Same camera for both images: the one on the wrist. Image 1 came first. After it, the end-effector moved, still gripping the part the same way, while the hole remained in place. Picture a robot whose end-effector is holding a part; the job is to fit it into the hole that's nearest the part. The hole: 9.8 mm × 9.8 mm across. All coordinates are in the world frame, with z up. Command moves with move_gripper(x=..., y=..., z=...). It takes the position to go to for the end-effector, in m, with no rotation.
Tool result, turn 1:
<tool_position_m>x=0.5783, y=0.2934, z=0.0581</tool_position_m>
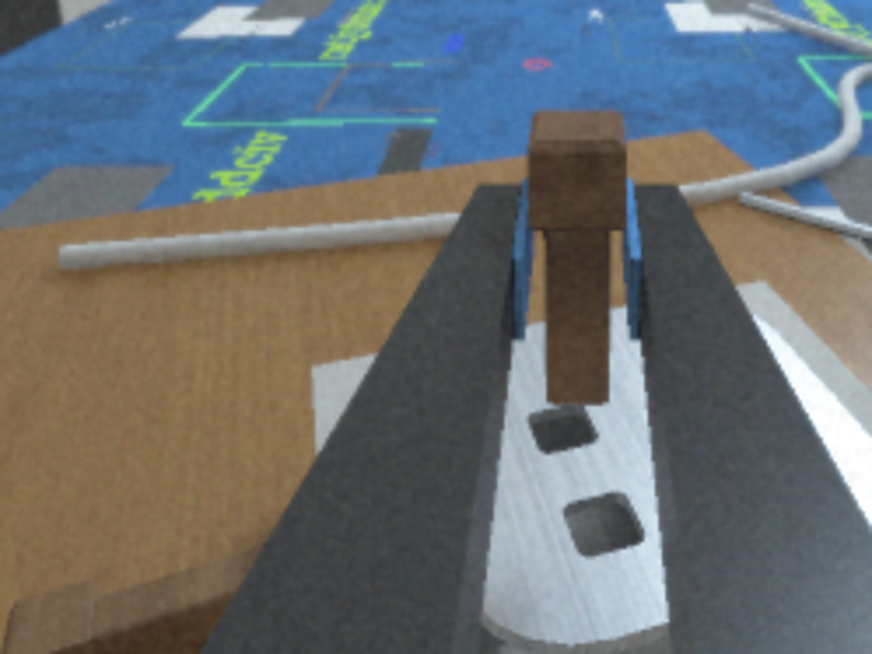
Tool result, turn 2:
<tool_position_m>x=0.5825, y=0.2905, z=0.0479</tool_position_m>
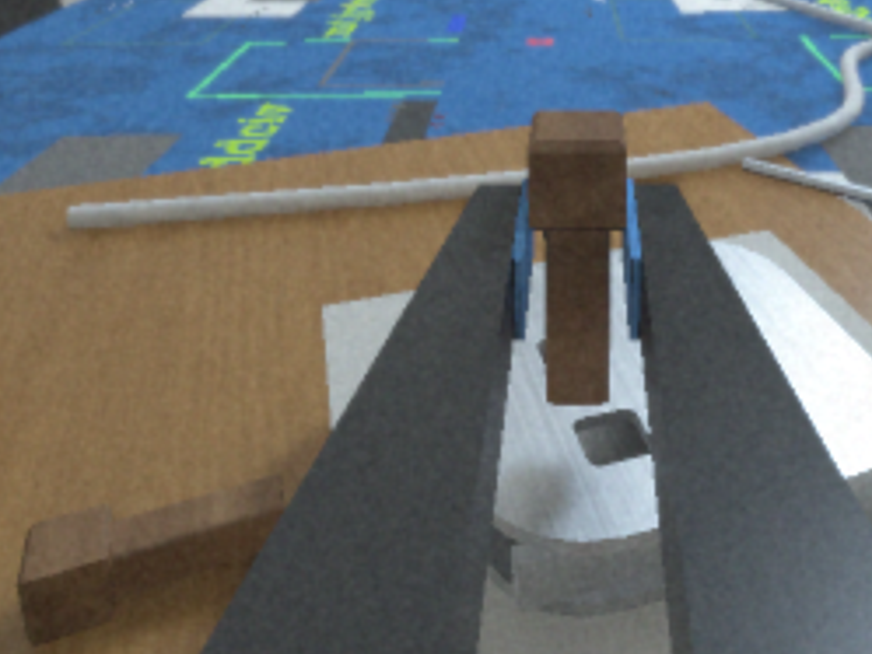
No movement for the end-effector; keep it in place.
move_gripper(x=0.5825, y=0.2905, z=0.0479)
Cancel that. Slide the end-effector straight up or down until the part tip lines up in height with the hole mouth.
move_gripper(x=0.5825, y=0.2905, z=0.0392)
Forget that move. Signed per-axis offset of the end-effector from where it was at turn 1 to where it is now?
x=0.0042, y=-0.0029, z=-0.0102
